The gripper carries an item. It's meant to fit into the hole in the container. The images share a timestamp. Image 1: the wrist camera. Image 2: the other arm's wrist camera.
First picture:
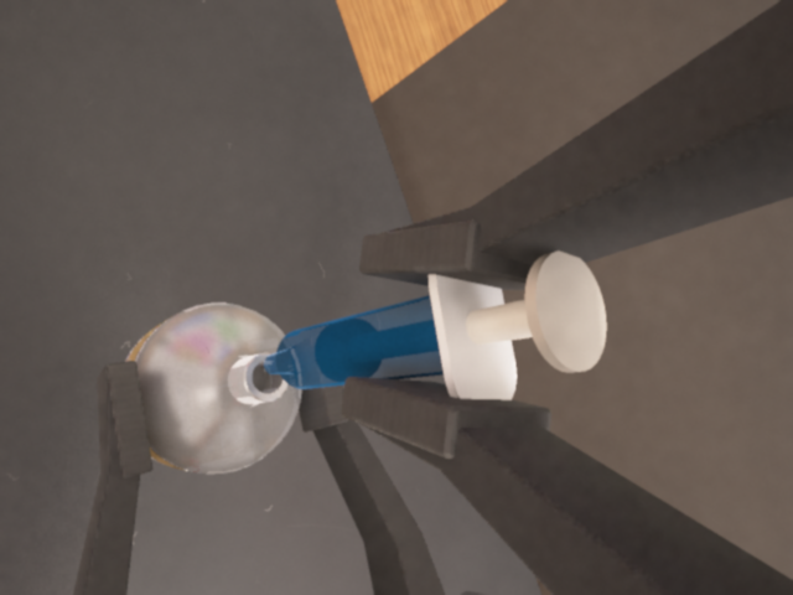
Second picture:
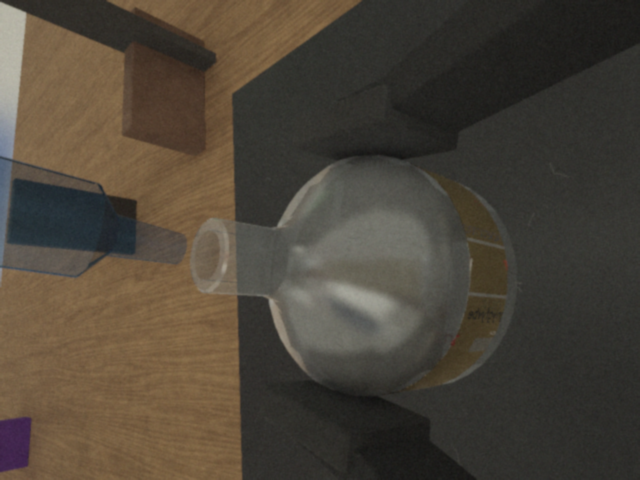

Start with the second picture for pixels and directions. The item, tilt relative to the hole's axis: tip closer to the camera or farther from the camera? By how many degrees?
1° farther
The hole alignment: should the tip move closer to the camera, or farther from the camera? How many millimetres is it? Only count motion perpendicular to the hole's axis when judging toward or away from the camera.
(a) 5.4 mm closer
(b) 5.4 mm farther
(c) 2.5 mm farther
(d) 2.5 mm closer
d
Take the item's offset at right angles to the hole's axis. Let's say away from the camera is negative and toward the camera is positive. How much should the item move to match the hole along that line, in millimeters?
+2.5 mm
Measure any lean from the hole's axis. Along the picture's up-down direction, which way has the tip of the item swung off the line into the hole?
Downward
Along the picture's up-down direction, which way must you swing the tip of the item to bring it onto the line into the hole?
Upward
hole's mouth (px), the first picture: x=267, y=377
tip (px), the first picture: x=273, y=364
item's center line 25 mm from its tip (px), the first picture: x=337, y=352
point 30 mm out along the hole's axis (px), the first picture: x=333, y=364
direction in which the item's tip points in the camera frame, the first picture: [-0.64, 0.18, 0.74]
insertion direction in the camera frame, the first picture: [-0.58, 0.19, 0.79]
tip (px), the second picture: x=179, y=249
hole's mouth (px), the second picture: x=206, y=254
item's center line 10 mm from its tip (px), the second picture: x=106, y=234
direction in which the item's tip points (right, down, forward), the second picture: [0.71, 0.21, 0.68]
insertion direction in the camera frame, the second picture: [0.73, 0.13, 0.67]
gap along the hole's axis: 3.1 mm
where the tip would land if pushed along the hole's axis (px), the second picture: x=198, y=251
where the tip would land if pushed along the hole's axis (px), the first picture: x=267, y=365
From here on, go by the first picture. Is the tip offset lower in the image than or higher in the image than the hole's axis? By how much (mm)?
2.5 mm higher
